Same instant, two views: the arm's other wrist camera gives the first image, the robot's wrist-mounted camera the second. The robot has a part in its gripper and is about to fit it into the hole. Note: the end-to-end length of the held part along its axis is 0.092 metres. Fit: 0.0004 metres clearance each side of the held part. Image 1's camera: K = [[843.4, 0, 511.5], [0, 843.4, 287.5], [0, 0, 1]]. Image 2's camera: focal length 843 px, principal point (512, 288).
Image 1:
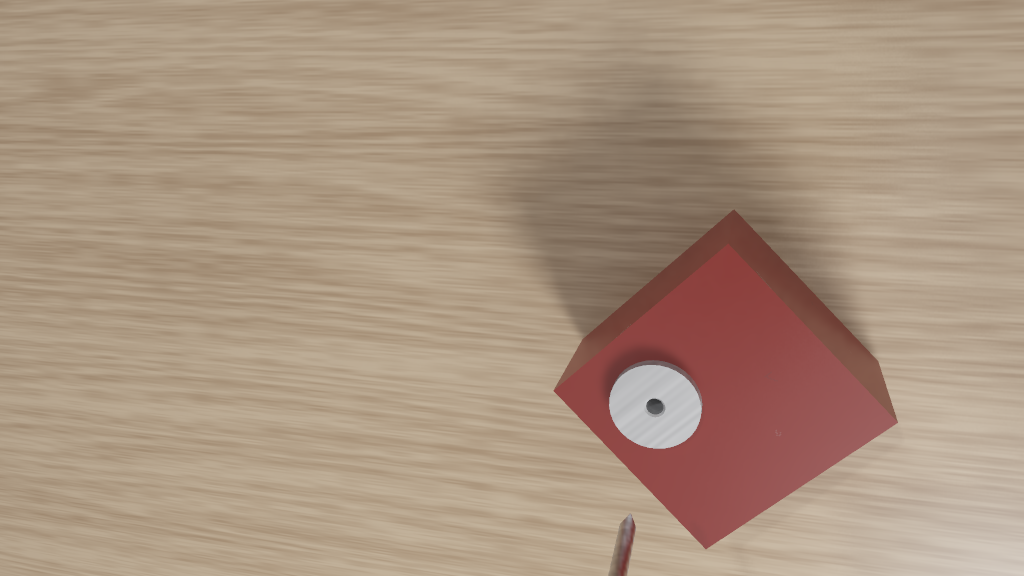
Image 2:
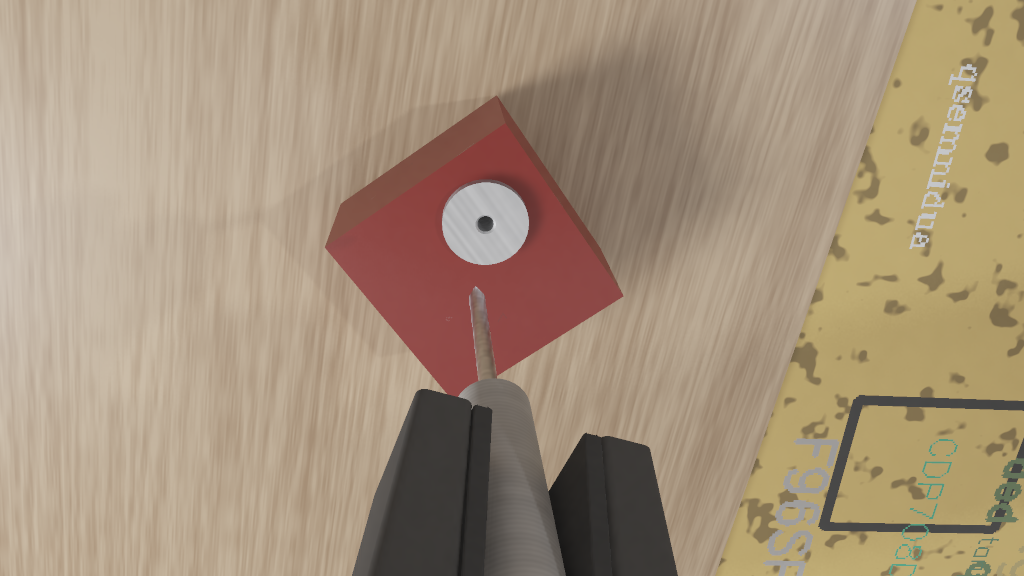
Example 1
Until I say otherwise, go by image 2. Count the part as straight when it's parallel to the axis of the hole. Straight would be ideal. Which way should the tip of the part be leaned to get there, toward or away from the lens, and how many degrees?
Away from the lens, 3°
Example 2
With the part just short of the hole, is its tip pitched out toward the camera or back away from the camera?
Out toward the camera
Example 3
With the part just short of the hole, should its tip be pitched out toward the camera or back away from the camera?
Back away from the camera
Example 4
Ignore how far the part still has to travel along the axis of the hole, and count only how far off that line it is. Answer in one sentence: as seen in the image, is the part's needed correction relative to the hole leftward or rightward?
Its needed correction is rightward.
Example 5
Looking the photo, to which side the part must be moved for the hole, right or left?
Right
